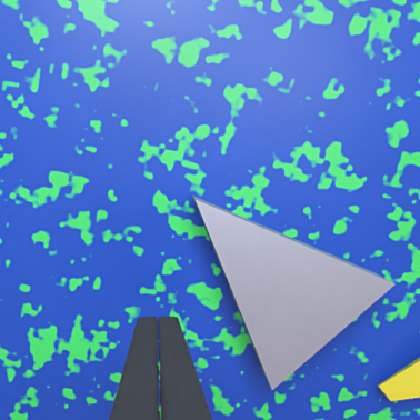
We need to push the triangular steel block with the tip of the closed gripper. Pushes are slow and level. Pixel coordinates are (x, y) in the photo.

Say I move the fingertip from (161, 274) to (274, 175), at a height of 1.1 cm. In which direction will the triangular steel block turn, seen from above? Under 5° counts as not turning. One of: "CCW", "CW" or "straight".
CW
